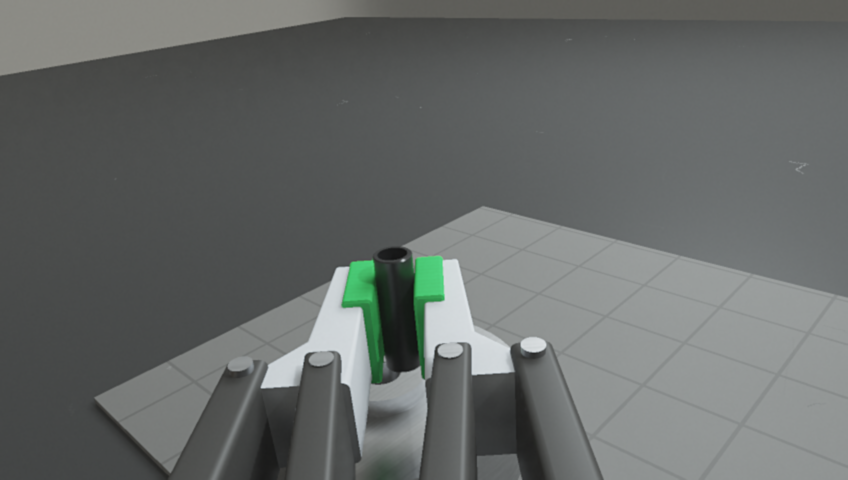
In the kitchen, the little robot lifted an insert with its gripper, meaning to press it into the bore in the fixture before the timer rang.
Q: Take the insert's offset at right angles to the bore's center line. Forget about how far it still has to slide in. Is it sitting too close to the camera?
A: Yes
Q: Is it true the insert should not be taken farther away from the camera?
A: No
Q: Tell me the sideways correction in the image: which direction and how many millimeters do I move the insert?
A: Left, 6.0 mm
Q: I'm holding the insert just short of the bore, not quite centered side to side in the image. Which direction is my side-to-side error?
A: Rightward.
